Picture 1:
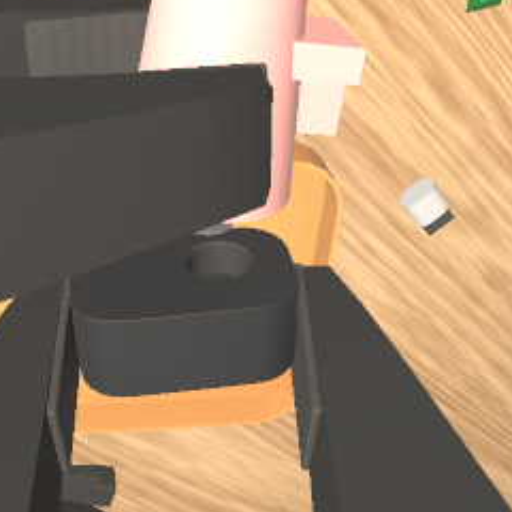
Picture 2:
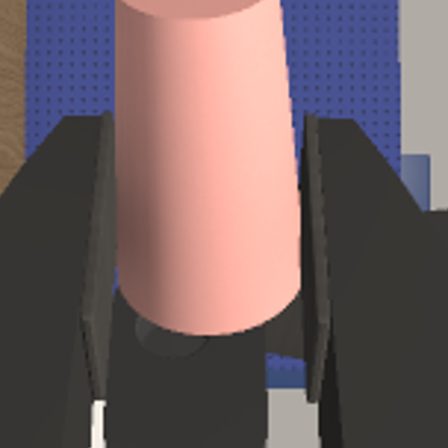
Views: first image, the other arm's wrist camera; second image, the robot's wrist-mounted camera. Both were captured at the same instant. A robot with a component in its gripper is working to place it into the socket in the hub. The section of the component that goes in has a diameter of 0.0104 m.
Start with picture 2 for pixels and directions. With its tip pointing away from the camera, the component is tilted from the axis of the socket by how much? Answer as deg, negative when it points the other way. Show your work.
If it were straight, the component would be seen about 36° from end-on
It's seen about 45° from end-on
Its rear end leans 45 - 36 = 9° away from the camera, so its tip points toward the camera
=> -9

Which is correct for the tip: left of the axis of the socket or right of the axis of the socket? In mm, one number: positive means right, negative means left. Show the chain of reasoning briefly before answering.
Tip at (212, 299), socket at (173, 327)
Gap along the axis ≈ 12.0 mm
Pushed straight in, it lands at (212, 347)
Its miss has a component of 38.4 px right
Scale that way ≈ 6.77 px/mm
Offset = 38.4 / 6.77 = 5.7 mm
=> +5.7

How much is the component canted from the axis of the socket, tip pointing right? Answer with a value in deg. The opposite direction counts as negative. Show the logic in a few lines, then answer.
Tip at (212, 299)
30 mm back along its center line: (203, 125)
If it were straight, that would be at (213, 149)
The difference has a component of 9.0 px left
At about 8.3 px/mm, that's 9.0 / 8.3 = 1.1 mm
Its rear end leans asin(1.1 / 30) = 2° that way, so its tip points right
=> +2

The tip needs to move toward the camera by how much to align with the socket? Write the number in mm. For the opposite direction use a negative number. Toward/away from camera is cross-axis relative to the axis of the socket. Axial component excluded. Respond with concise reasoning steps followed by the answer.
Picture 2: tip at (212, 299), socket at (173, 327)
Picture 1: tip at (200, 219), socket at (218, 259)
Let g be the gap along the axis, d the offset away from picture 2's camera, and s the offset to the right in picture 2
s ≈ 5.7 mm
In picture 2 it looks 3.6 mm out along the axis: 0.57 g + 0.82 d - 0.02 s = 3.6
In picture 1 it looks 6.3 mm out along the axis: 0.82 g + 0.1 d - 0.56 s = 6.3
Solving: g = 12.0 mm, d = -3.8 mm
=> -3.8
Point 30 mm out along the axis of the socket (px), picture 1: (216, 93)
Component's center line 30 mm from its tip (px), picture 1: (226, 28)
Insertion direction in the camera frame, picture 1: [0.03, 0.84, 0.54]
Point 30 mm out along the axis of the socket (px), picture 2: (168, 193)
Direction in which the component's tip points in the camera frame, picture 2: [0.03, 0.82, 0.57]
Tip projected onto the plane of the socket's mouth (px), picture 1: (202, 282)
